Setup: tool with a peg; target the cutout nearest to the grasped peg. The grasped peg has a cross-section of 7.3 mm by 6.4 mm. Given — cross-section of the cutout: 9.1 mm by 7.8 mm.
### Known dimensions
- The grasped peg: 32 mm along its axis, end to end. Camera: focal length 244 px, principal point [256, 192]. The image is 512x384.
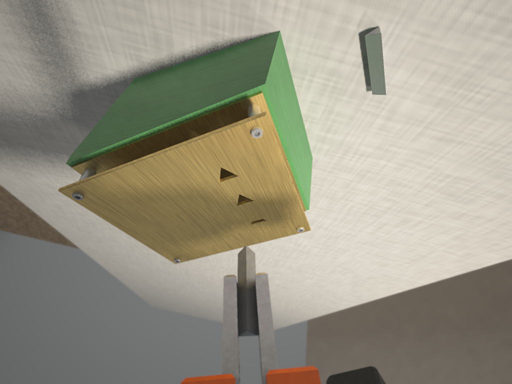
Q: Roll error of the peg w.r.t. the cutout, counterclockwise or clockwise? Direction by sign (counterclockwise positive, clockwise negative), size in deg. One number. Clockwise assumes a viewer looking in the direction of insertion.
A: -21
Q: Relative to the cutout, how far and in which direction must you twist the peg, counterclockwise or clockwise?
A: Twist it 21° counterclockwise.
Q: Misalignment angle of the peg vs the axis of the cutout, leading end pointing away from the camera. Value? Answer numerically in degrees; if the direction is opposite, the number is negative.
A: 6
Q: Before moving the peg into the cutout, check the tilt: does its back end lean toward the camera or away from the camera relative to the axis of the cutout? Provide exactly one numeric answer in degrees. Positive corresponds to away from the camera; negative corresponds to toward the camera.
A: -6
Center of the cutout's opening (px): [243, 200]
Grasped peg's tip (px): [246, 250]
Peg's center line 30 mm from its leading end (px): [247, 328]
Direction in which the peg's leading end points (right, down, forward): [-0.04, -0.69, 0.72]
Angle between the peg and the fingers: 7 deg
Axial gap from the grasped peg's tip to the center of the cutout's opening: 26.5 mm
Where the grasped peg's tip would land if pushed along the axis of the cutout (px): [243, 200]
